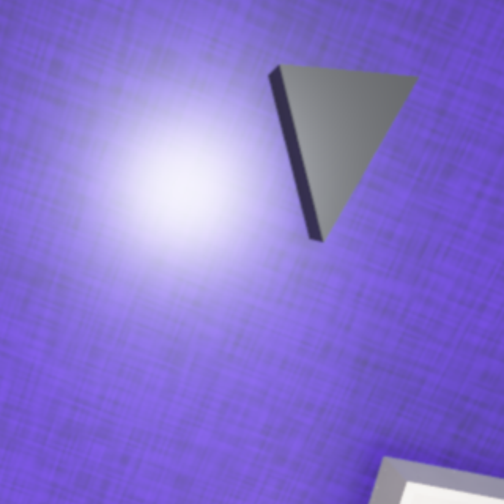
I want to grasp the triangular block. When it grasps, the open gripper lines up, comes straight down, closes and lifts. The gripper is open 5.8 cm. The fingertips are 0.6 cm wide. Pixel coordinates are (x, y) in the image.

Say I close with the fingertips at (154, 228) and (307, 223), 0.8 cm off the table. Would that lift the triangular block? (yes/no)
no
